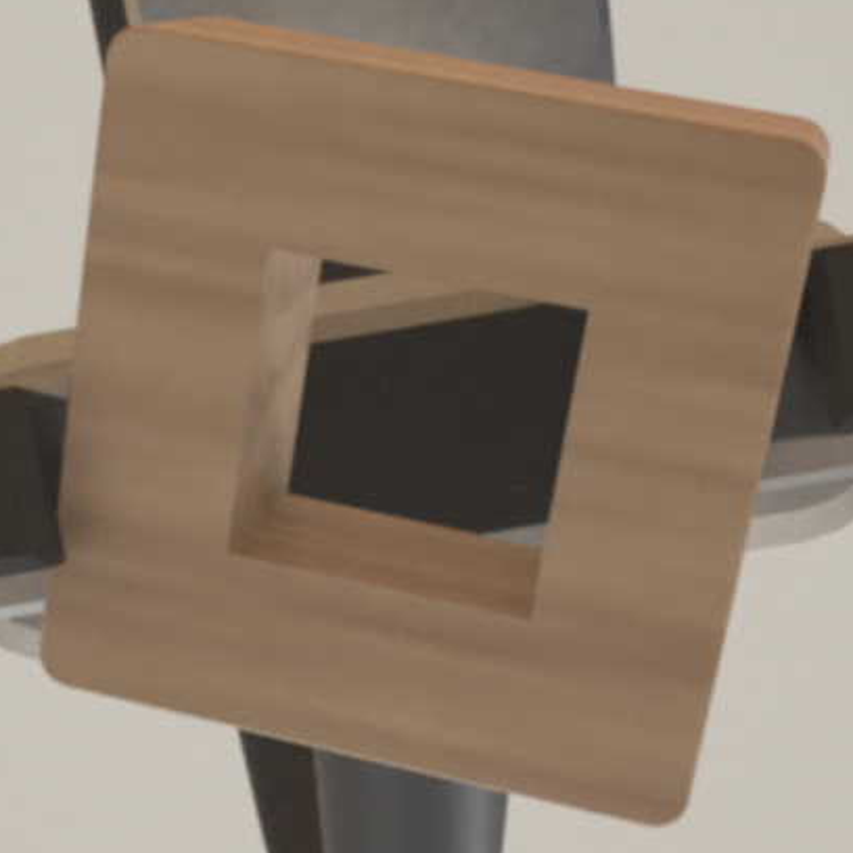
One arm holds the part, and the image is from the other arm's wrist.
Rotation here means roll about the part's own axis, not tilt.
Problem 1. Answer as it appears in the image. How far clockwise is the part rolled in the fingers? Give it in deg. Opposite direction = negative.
18.7
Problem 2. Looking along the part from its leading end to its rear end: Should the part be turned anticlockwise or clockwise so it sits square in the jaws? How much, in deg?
anticlockwise, 18.7 degrees
